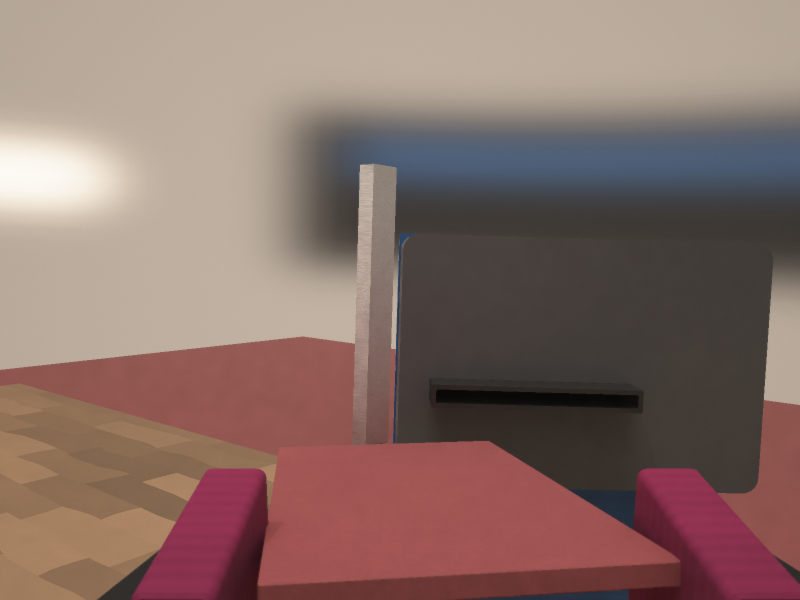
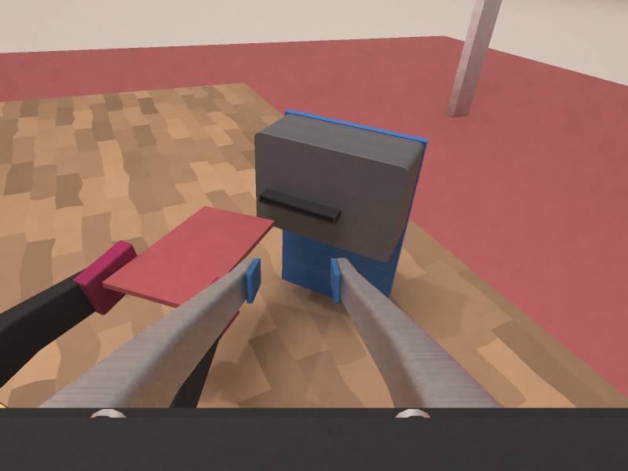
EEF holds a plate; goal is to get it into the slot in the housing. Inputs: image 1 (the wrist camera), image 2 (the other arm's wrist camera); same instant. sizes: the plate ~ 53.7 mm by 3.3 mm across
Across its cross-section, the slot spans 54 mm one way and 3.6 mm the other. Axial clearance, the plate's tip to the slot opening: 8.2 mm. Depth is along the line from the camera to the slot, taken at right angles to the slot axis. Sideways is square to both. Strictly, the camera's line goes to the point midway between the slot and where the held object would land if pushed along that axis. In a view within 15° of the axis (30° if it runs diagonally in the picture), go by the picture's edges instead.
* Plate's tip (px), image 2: (239, 215)
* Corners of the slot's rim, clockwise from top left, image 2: (260, 196), (333, 218), (333, 223), (260, 201)
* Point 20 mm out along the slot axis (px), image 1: (554, 416)
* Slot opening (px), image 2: (295, 209)
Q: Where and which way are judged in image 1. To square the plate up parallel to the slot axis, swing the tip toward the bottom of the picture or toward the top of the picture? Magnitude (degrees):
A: 6 degrees up
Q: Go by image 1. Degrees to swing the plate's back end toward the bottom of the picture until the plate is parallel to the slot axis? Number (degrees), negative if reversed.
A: 6
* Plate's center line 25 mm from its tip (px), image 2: (221, 231)
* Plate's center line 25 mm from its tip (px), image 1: (399, 469)
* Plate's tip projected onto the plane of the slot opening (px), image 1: (386, 441)
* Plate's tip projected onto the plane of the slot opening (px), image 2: (245, 209)
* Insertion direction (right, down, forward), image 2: [0.43, -0.52, 0.74]
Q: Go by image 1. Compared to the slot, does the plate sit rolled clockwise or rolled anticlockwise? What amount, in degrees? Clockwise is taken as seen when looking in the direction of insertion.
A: 2 degrees anticlockwise
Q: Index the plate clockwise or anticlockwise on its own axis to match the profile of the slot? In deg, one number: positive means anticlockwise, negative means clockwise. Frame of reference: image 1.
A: -2
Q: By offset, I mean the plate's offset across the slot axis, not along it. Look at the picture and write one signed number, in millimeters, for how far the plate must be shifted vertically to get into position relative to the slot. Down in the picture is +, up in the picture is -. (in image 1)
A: -11.4 mm
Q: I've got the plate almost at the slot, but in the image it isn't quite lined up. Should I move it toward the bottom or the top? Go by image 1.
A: top
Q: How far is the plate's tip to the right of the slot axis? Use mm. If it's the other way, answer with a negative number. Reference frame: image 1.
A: -40.2
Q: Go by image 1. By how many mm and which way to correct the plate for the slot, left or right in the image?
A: 40.2 mm right
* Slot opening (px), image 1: (537, 399)
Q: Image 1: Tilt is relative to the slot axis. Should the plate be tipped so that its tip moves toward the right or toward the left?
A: Its tip should move toward the right.
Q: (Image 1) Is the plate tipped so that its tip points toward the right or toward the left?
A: Its tip points toward the left.
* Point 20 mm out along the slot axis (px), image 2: (281, 224)
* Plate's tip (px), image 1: (385, 450)
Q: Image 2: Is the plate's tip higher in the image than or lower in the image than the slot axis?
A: Higher
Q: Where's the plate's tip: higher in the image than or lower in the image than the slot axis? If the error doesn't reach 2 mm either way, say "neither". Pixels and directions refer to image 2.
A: Higher
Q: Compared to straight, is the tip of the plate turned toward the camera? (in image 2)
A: No
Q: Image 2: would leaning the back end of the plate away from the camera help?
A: yes
